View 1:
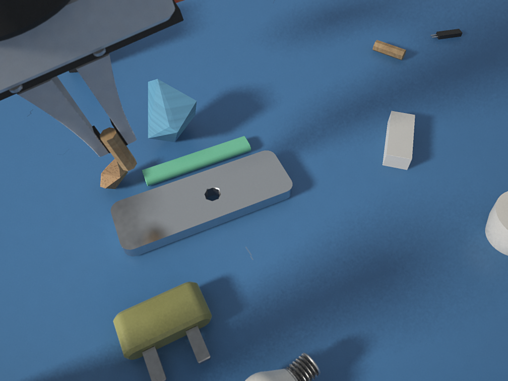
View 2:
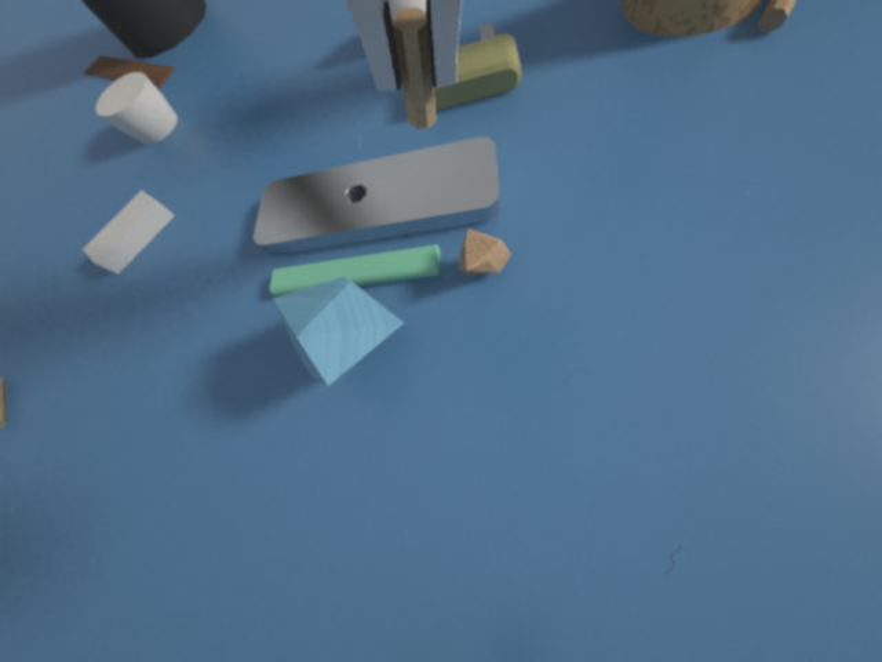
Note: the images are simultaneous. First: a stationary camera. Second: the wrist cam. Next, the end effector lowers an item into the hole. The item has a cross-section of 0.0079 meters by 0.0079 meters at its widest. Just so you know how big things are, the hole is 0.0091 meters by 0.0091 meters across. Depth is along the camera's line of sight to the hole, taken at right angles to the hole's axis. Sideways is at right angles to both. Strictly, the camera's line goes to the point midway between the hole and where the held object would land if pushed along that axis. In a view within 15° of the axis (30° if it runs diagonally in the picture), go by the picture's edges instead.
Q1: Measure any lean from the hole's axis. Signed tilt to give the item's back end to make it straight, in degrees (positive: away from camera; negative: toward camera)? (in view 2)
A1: +5°
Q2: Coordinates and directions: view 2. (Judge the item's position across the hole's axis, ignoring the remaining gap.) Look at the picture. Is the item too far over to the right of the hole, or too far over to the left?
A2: right
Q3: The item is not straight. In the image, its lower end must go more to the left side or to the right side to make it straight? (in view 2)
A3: right
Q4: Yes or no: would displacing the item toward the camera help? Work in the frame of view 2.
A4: No
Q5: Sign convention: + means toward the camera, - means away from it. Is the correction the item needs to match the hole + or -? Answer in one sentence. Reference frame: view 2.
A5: The correction is -.
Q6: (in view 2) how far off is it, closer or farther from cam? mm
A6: closer, 25.6 mm
